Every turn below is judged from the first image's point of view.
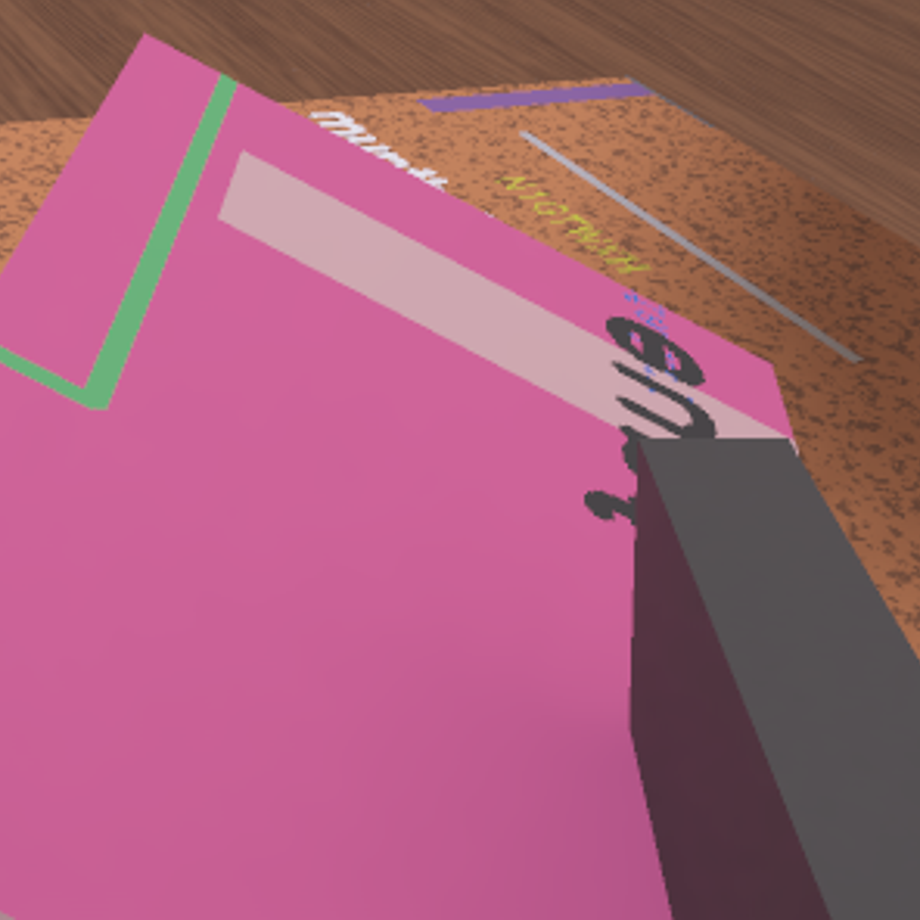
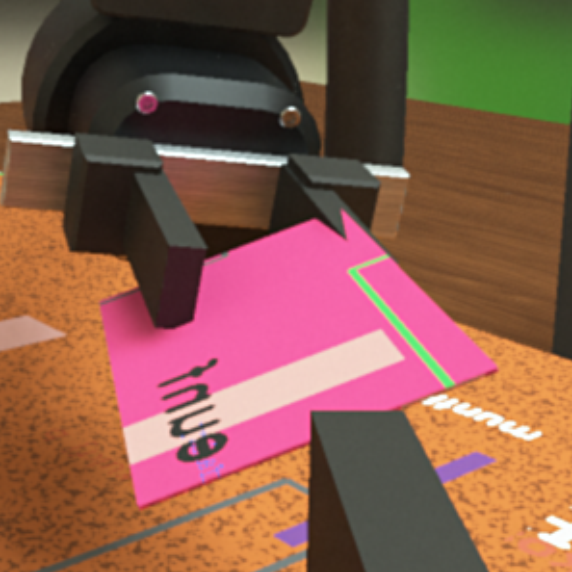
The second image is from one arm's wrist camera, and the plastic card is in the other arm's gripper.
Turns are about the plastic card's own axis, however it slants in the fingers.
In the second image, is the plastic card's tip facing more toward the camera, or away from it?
Toward
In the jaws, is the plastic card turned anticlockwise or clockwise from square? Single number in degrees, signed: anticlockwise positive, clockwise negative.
-28
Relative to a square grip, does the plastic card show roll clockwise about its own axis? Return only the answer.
Yes
